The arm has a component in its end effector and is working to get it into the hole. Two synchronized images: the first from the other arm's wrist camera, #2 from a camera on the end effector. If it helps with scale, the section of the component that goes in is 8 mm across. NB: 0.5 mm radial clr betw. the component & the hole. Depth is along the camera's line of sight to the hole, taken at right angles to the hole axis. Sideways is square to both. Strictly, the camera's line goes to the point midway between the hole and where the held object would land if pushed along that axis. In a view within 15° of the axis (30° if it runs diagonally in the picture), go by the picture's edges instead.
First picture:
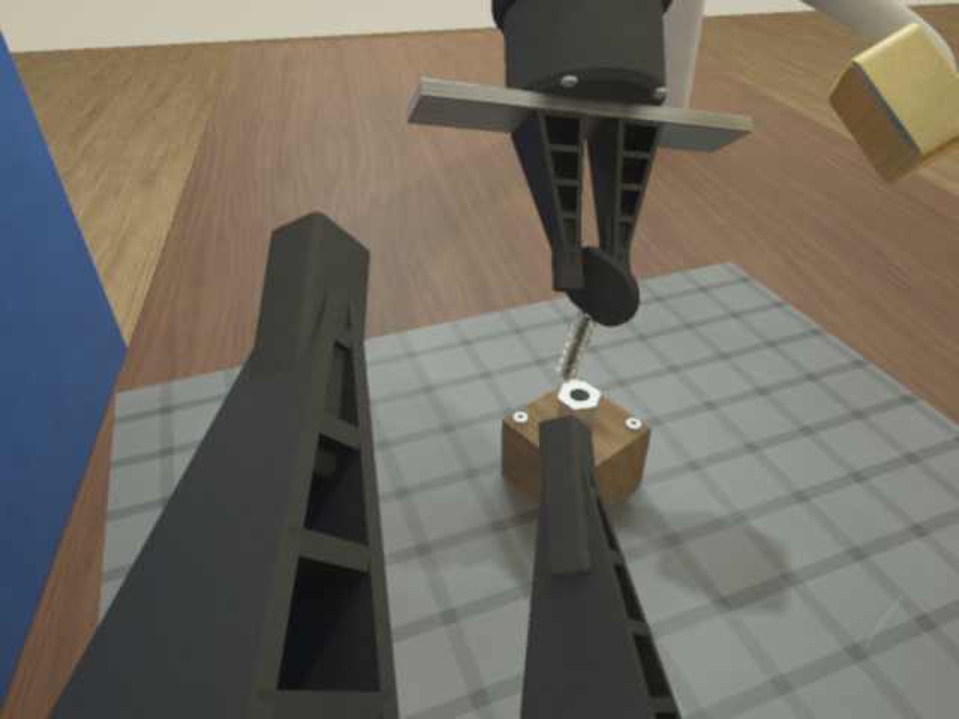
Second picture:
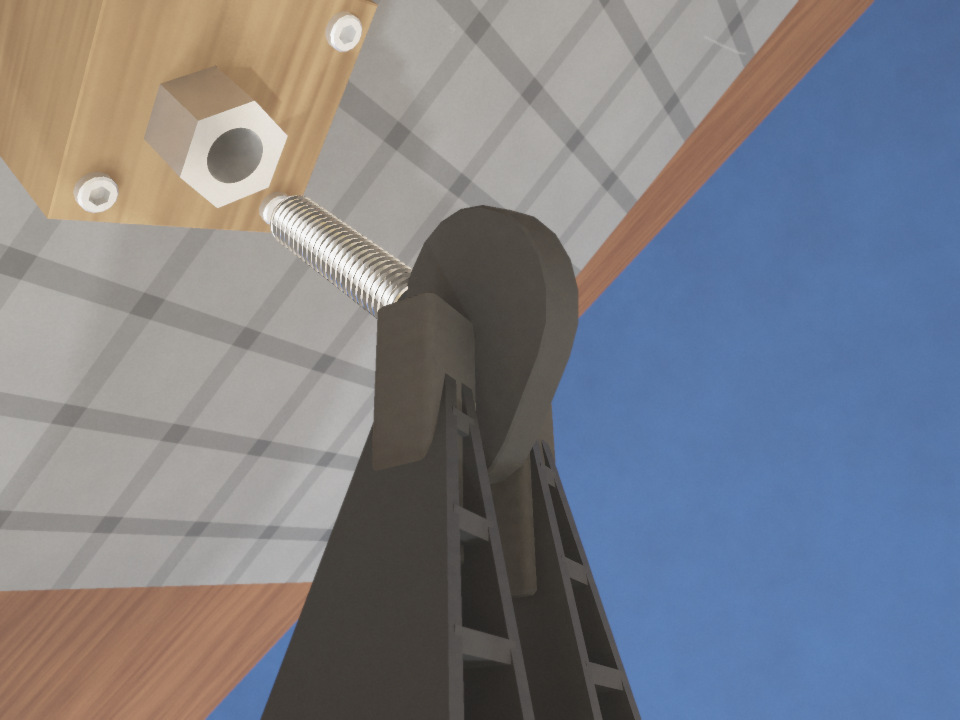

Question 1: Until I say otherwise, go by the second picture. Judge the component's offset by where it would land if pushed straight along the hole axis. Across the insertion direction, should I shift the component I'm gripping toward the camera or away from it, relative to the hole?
I should shift it toward the camera.
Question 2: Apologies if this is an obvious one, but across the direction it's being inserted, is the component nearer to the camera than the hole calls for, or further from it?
further
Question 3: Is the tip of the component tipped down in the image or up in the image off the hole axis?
Down
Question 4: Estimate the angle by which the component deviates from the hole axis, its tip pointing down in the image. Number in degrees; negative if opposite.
5
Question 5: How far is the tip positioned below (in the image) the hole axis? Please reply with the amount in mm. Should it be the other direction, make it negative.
0.7
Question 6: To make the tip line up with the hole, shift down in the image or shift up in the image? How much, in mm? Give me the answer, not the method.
0.7 mm up
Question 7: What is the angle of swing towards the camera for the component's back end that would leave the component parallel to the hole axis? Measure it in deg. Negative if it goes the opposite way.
-11
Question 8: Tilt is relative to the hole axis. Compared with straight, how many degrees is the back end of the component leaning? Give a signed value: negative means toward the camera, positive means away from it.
-11°
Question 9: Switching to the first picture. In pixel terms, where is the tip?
(566, 374)
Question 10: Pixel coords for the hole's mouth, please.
(579, 395)
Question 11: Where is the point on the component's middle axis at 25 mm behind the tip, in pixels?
(584, 324)
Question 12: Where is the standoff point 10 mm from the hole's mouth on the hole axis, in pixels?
(581, 375)
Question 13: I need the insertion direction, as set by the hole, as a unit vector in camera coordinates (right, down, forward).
[0.01, 0.80, 0.60]
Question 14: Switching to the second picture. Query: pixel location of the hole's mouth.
(235, 156)
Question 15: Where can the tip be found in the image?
(293, 219)
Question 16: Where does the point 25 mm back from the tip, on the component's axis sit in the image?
(387, 288)
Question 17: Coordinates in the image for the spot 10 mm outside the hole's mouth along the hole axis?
(270, 190)
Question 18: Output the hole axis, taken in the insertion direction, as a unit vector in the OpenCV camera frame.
[-0.64, -0.60, 0.49]
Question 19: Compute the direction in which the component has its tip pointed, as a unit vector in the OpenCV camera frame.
[-0.62, -0.45, 0.64]
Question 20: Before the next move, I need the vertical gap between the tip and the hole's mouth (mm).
11.1
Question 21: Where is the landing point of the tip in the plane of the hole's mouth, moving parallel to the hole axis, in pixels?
(254, 181)
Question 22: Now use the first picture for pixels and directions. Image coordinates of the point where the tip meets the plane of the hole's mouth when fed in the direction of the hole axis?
(564, 395)
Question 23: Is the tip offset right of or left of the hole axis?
Left
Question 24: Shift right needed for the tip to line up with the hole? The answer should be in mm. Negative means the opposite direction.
6.0
